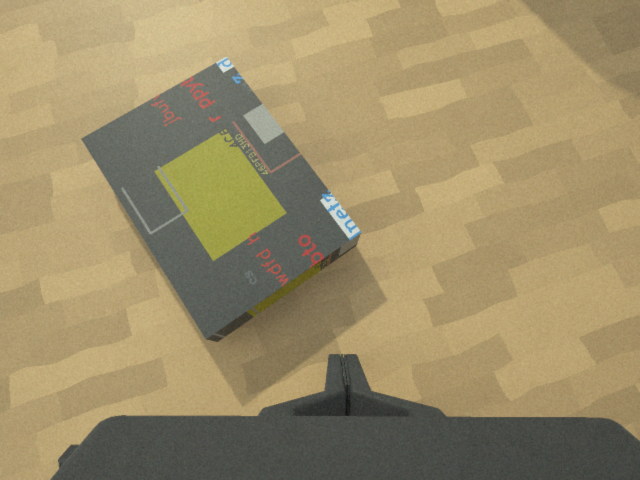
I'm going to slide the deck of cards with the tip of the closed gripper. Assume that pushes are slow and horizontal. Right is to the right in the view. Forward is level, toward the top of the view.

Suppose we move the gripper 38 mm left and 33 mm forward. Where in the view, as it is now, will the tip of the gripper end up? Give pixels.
[238, 277]

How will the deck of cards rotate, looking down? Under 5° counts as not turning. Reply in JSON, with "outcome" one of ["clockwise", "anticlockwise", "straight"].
{"outcome": "clockwise"}
